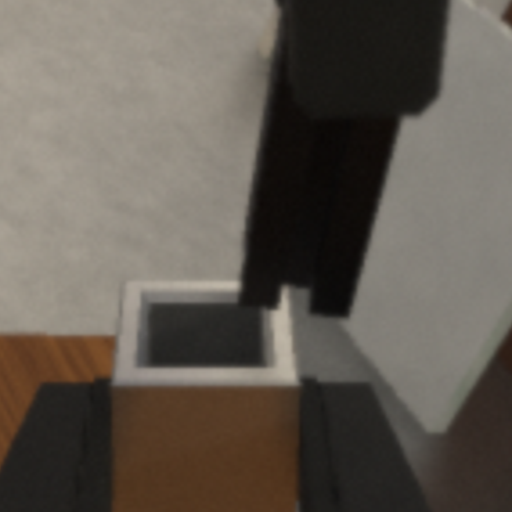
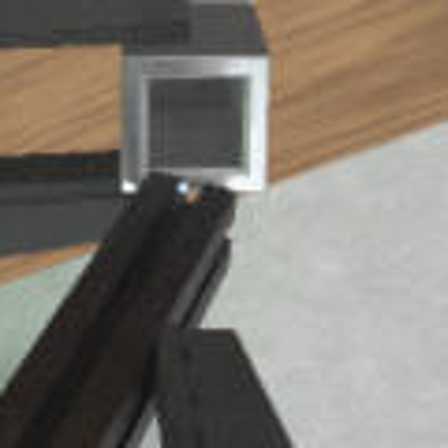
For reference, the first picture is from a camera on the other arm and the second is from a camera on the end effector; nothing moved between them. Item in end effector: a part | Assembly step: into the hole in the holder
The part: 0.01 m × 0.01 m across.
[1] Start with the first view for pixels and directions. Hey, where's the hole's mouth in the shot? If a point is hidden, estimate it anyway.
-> [205, 327]
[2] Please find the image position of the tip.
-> [295, 268]
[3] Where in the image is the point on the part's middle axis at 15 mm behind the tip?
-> [319, 156]
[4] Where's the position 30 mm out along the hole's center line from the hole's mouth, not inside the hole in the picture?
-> [205, 32]
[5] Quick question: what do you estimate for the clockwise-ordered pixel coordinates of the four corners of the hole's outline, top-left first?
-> [149, 295], [261, 295], [266, 362], [144, 362]
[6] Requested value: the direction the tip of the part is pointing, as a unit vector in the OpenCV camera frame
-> [-0.09, 0.74, 0.67]
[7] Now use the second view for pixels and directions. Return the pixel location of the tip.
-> [190, 218]
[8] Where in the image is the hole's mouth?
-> [195, 125]
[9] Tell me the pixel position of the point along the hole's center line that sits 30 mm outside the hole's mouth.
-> [213, 245]
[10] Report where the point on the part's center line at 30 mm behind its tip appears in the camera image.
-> [98, 377]
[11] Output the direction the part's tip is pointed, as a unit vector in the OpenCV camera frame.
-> [0.37, -0.35, 0.86]
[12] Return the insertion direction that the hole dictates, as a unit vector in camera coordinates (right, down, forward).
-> [0.05, -0.29, 0.96]
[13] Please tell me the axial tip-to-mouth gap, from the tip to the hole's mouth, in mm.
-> 7 mm
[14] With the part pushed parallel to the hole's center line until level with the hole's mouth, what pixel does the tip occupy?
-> [187, 191]
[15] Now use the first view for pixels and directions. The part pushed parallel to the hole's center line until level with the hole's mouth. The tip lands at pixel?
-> [293, 332]
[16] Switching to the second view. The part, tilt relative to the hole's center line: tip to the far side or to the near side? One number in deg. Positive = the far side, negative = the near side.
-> -3
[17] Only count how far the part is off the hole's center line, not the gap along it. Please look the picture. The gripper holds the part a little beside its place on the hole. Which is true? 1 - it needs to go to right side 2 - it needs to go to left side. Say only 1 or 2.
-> 1
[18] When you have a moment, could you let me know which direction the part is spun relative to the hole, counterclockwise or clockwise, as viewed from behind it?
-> Clockwise
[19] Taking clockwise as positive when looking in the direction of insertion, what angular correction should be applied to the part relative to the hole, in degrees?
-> -5°
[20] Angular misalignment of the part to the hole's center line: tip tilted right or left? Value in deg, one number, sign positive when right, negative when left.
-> 20
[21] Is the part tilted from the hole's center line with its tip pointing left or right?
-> right
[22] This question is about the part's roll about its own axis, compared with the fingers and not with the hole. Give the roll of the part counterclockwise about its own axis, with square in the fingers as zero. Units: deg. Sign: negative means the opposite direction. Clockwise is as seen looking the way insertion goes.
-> -3
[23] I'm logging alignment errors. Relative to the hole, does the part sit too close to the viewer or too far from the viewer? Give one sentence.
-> It sits too far from the viewer.
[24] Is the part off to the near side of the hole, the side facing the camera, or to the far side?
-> far
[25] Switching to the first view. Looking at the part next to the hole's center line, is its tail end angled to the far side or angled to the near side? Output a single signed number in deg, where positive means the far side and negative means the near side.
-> -19
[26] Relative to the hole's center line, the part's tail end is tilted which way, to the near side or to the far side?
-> near side
